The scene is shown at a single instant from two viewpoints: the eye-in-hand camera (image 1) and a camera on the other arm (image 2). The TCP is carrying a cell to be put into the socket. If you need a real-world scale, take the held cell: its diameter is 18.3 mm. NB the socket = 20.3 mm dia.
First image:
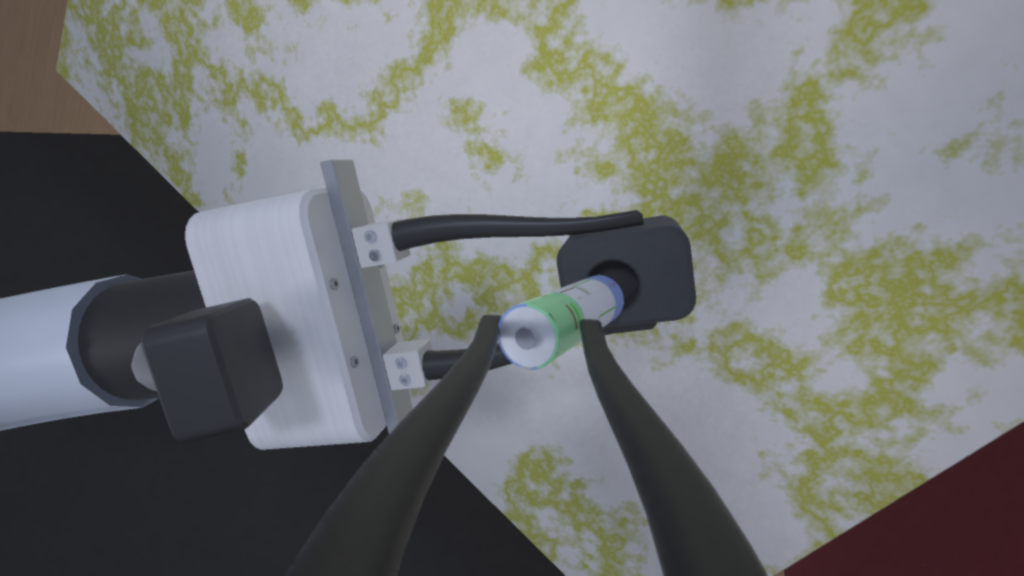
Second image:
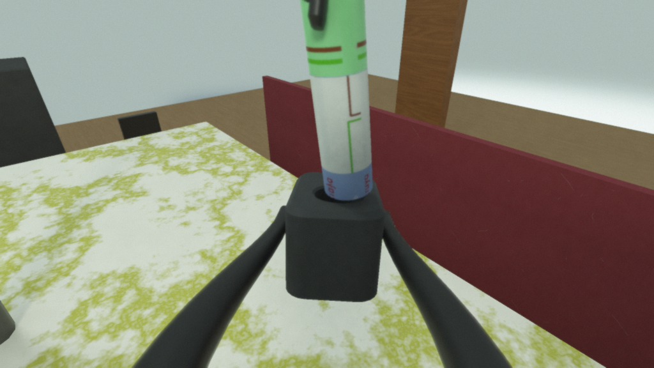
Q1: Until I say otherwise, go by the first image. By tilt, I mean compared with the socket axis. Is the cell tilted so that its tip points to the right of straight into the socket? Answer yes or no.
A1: yes
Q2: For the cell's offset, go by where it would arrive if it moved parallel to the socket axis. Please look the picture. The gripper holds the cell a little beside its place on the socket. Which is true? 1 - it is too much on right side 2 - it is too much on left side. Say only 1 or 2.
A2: 2
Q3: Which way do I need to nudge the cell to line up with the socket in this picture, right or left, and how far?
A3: Right, 4.3 mm
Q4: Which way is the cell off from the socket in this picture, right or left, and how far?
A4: Left, 4.3 mm
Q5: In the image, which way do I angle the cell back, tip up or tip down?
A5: Tip up
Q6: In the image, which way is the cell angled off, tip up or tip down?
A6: Tip down
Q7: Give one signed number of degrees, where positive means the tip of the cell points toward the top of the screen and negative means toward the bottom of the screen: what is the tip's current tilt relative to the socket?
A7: -5
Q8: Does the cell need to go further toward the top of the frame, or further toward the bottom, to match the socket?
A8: Further toward the top
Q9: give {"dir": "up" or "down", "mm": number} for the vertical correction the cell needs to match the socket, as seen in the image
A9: {"dir": "up", "mm": 4.1}
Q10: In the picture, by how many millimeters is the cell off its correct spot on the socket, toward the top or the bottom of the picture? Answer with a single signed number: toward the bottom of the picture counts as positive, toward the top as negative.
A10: +4.1 mm
